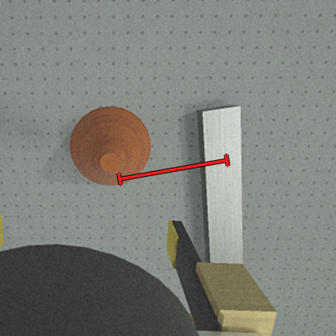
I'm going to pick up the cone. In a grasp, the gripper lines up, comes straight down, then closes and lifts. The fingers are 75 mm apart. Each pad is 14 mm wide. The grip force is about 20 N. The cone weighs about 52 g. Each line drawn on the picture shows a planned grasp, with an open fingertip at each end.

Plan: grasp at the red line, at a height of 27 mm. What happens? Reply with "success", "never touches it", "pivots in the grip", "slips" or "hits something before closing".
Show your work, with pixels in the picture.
Open fingertips: [119, 179] and [227, 160]
Way in: a finger hits the cone at [113, 174].
Answer: hits something before closing
